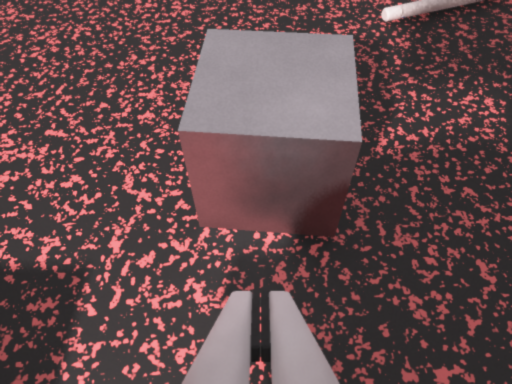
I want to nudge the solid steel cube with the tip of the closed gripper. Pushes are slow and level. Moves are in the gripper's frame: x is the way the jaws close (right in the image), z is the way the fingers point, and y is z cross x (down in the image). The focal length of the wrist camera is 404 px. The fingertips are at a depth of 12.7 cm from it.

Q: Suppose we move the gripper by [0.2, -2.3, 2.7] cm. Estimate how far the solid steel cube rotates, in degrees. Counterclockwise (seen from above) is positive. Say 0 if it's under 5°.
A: 0

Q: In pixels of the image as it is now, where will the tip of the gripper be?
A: [264, 203]
